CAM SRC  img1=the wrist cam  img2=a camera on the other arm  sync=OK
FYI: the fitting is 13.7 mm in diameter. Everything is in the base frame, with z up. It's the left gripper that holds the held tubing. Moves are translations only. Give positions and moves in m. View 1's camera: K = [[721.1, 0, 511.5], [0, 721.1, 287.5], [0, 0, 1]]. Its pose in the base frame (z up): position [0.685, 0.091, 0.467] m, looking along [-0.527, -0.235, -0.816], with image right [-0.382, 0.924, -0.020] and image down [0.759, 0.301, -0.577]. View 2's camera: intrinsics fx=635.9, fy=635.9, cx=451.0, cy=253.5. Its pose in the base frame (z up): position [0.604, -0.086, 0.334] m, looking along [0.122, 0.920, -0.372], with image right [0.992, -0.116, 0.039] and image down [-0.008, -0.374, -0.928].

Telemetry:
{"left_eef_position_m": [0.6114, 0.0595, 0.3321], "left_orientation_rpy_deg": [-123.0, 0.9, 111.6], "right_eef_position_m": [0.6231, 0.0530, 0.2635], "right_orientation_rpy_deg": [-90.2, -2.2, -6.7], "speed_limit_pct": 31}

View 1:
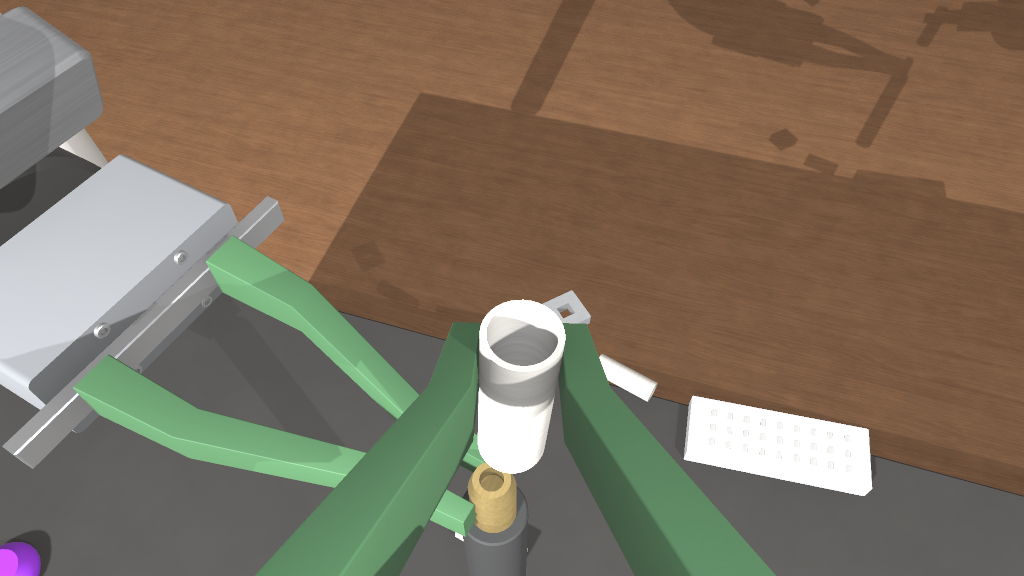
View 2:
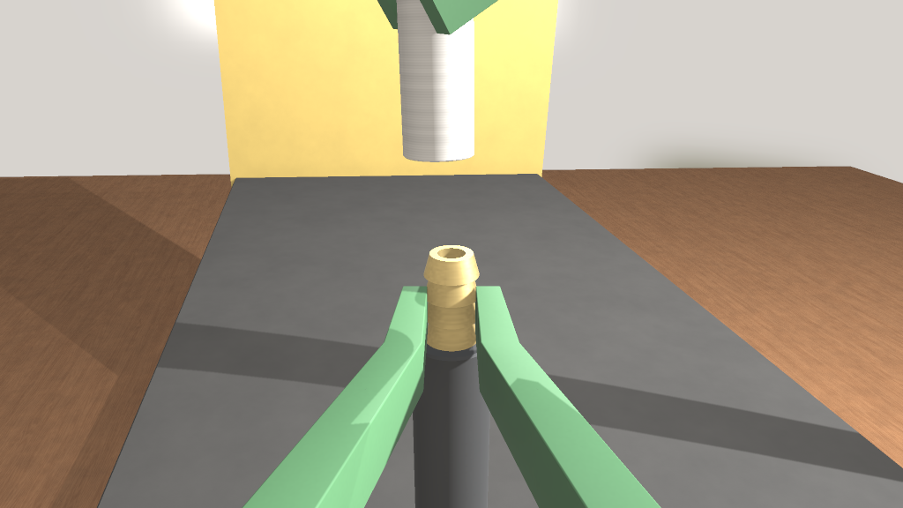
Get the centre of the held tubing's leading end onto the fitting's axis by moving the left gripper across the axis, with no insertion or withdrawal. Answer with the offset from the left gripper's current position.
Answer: [0.0024, -0.0049, 0.0001]

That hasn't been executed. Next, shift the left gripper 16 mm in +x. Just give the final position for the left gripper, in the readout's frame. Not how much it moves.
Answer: [0.6274, 0.0595, 0.3321]
